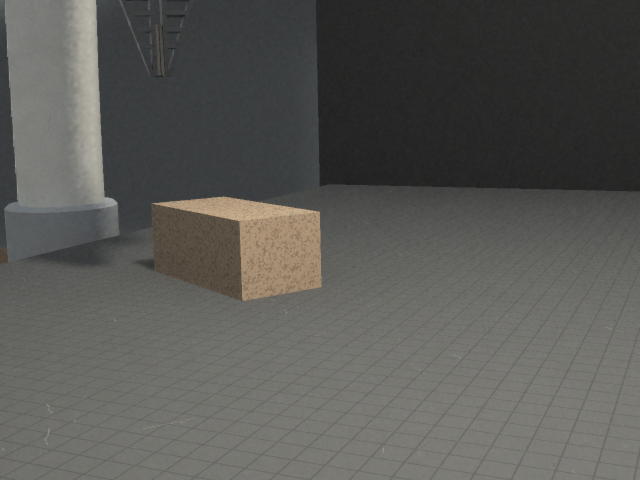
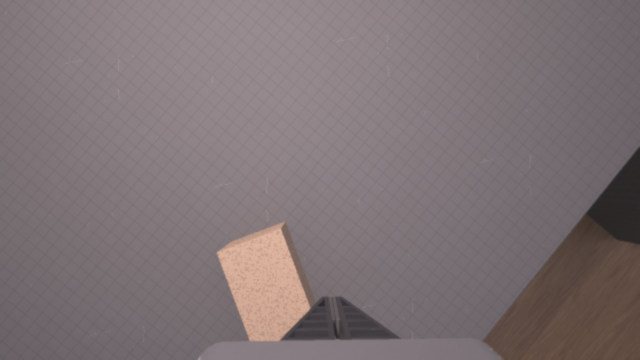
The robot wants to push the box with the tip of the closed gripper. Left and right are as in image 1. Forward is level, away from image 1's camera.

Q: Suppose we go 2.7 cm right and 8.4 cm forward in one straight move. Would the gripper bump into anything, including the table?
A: No.
